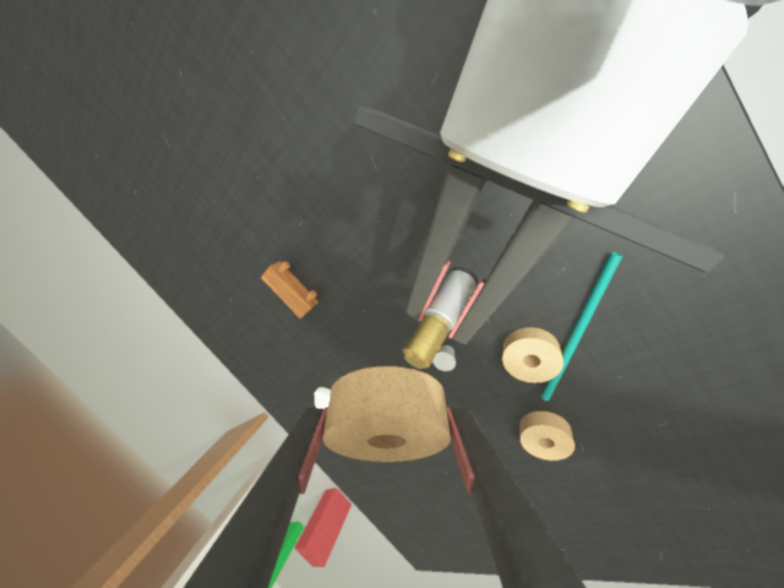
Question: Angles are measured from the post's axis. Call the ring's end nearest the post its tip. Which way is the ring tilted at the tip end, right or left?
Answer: Left

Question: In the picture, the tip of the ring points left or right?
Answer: left

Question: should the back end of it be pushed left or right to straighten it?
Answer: left

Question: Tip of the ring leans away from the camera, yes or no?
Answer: Yes

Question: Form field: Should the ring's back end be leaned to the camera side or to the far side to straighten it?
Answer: The back end should be leaned 20° to the far side.

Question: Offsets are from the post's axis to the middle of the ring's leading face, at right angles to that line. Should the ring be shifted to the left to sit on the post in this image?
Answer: No

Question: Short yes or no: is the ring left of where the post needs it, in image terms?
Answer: Yes
